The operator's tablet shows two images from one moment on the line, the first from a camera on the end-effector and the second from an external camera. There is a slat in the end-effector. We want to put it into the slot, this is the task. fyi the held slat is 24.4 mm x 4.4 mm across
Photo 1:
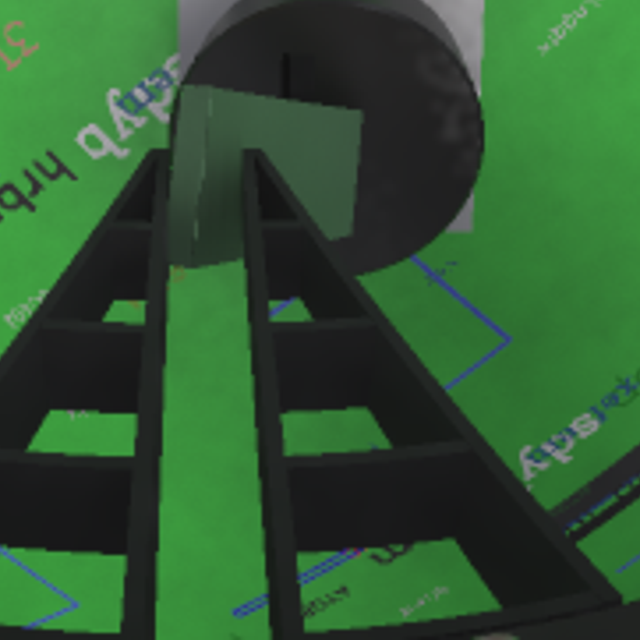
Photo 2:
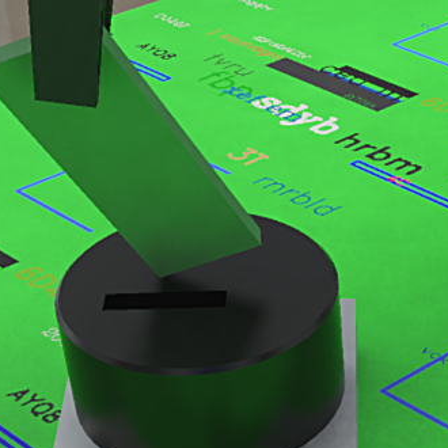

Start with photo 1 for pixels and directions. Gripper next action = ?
Swing the slat's rear end 18 deg right and 21 deg farther from the camera, pivoting on its leading end. Move the slat 10 mm left and 9 mm closer to the camera. Then push it straight in.
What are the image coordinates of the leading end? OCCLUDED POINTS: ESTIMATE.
(346, 172)
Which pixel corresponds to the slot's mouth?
(297, 117)
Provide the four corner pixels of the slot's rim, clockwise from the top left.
(282, 53), (314, 54), (311, 177), (279, 177)
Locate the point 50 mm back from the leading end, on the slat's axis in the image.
(242, 176)
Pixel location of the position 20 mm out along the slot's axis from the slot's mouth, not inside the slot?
(290, 155)
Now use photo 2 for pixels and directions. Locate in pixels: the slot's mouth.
(165, 300)
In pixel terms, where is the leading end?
(210, 254)
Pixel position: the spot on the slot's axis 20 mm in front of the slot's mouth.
(153, 220)
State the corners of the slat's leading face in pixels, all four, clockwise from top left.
(160, 262), (260, 229), (261, 245), (160, 278)
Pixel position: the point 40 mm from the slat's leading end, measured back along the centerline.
(114, 139)
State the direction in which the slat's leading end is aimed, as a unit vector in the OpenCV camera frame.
[0.33, 0.44, 0.83]
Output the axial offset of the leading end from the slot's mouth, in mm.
5 mm
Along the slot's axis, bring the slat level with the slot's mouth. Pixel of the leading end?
(212, 273)
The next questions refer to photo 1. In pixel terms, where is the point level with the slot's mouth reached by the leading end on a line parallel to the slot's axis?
(346, 162)
